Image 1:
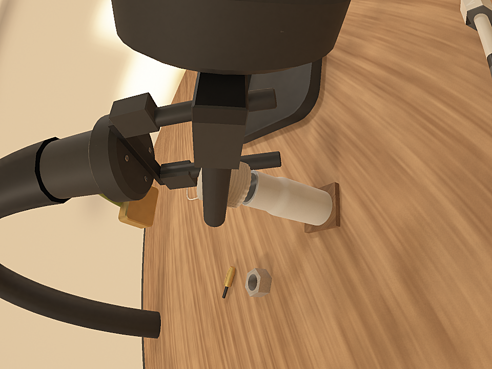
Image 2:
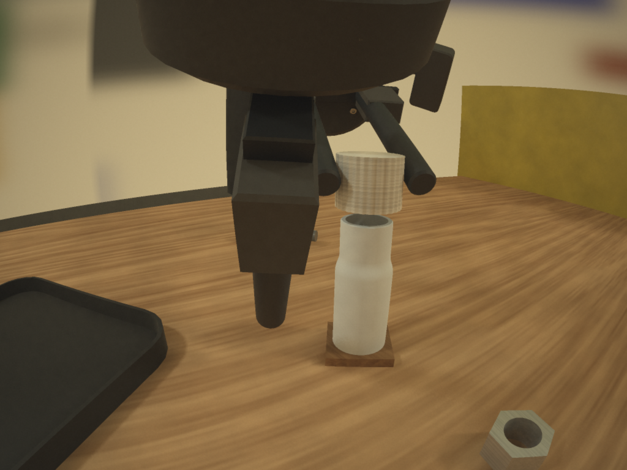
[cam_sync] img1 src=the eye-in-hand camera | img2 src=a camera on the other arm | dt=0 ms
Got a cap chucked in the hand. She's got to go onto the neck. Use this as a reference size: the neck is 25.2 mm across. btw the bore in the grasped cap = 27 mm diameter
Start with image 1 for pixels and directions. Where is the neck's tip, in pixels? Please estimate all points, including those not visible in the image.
(248, 187)
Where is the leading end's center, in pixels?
(239, 185)
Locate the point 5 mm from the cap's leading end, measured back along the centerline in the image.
(232, 183)
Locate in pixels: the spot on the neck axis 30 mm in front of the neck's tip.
(208, 175)
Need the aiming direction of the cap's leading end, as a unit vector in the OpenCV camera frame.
[0.86, 0.26, 0.45]
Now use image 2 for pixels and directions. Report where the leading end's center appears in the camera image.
(368, 206)
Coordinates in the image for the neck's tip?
(366, 219)
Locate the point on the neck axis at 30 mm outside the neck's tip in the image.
(369, 156)
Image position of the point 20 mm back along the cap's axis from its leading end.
(370, 163)
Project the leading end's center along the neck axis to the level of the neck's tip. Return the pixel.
(367, 220)
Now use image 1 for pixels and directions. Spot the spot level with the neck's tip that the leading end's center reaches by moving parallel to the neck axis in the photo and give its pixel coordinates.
(247, 188)
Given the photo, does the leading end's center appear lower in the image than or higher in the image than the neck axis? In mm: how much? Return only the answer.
Lower, 0.6 mm
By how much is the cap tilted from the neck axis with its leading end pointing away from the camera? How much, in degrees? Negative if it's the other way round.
0
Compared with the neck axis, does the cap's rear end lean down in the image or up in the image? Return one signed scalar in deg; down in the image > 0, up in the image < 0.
0
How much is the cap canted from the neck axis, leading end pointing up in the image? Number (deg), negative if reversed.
0
